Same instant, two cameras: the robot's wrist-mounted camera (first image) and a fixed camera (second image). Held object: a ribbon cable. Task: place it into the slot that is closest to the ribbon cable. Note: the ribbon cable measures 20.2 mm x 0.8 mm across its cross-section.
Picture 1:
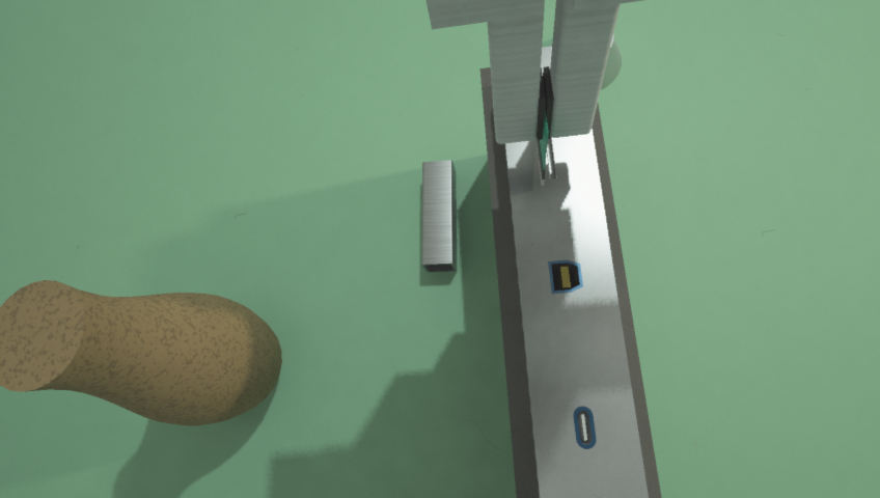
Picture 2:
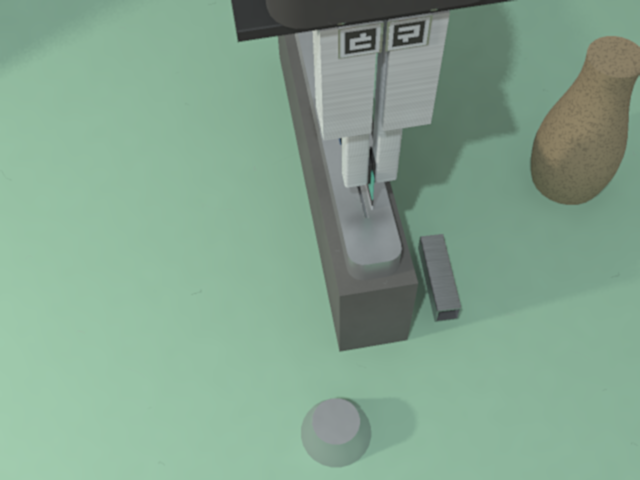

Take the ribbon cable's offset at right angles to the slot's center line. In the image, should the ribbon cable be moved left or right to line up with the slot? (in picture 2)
Left

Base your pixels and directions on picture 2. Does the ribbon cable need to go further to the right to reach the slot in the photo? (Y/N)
N

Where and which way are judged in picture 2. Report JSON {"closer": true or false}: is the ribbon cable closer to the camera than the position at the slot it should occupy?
{"closer": false}

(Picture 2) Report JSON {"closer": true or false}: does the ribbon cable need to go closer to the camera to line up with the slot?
{"closer": true}

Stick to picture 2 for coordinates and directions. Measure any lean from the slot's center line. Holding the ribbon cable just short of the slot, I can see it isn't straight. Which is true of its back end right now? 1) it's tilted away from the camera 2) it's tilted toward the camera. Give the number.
2

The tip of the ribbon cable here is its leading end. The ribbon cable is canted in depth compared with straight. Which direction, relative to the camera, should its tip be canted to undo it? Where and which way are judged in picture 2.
Toward the camera
